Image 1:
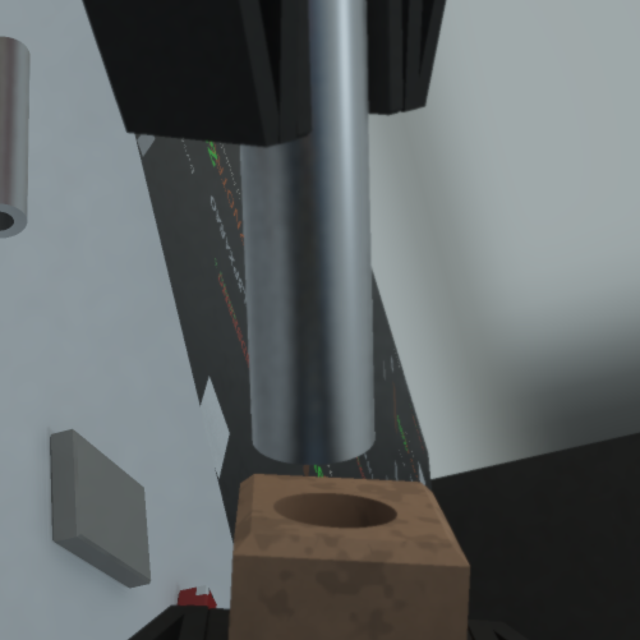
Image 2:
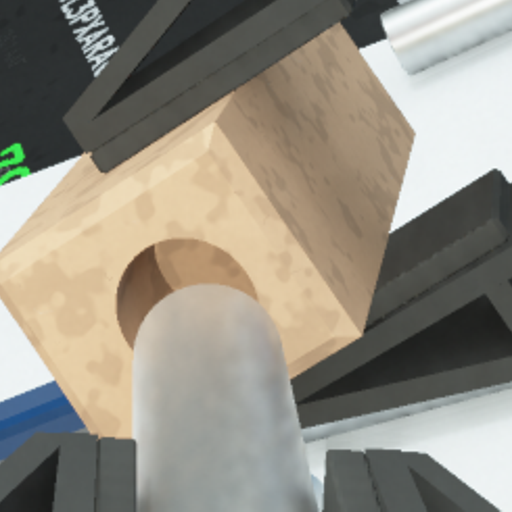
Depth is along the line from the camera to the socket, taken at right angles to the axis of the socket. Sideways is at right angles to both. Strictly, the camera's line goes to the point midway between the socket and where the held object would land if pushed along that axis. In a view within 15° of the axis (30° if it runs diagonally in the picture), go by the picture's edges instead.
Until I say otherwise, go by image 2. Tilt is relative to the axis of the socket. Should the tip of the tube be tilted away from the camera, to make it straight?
No
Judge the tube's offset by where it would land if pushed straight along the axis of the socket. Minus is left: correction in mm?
-3.2 mm
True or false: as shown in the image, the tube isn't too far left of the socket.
True
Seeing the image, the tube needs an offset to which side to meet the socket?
The left
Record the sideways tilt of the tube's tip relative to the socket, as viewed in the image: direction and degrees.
Left, 10°
